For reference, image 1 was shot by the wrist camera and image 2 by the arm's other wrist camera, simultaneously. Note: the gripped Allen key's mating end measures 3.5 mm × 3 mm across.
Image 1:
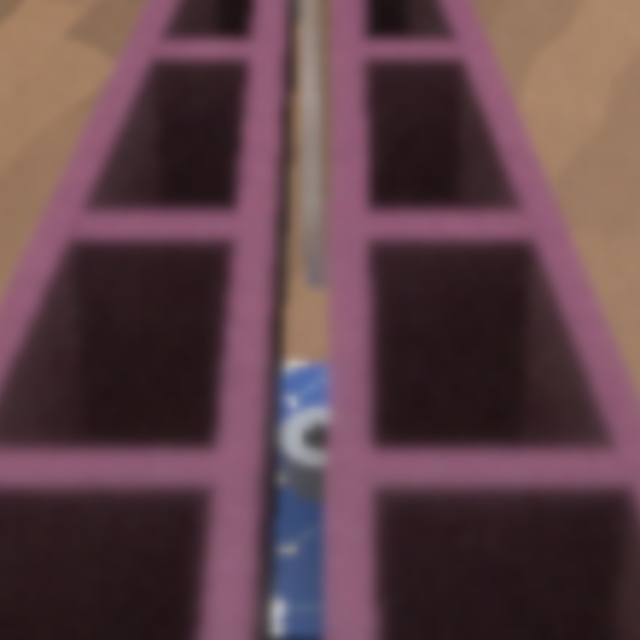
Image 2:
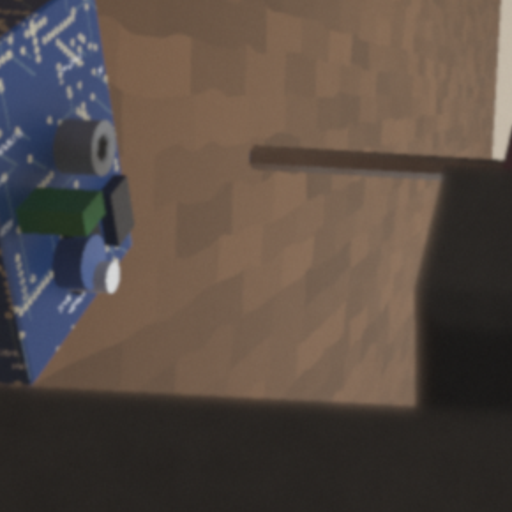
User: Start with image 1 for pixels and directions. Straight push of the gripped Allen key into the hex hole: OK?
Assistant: Yes. It's lined up and straight, so guide it straight in.
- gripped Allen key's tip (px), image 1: x=320, y=279
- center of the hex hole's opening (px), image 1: x=320, y=435
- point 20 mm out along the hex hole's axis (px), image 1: x=319, y=283
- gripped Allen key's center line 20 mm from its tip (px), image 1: x=318, y=109
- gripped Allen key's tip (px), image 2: x=251, y=157
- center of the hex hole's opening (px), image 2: x=103, y=148
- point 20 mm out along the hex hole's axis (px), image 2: x=248, y=156
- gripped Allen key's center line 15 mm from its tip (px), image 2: x=359, y=163
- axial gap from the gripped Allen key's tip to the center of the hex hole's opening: 20.5 mm
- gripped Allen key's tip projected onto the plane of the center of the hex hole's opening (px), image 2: x=104, y=148
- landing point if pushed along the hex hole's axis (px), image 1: x=321, y=435
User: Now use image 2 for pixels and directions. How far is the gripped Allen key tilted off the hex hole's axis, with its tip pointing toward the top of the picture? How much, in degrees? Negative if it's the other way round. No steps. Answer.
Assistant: 0
